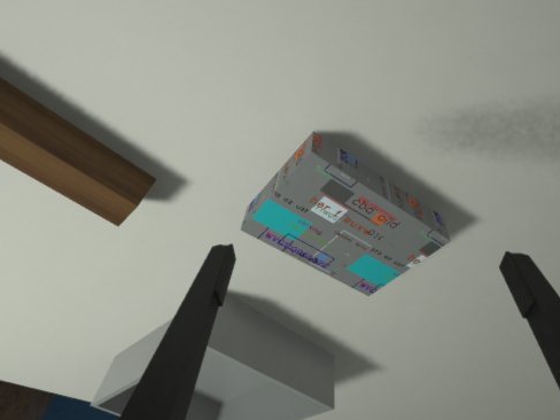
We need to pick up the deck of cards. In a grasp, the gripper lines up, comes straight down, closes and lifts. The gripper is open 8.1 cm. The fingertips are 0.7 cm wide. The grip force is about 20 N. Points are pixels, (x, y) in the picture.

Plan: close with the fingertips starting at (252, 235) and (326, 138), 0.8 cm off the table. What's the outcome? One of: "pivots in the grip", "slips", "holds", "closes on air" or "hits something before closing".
holds
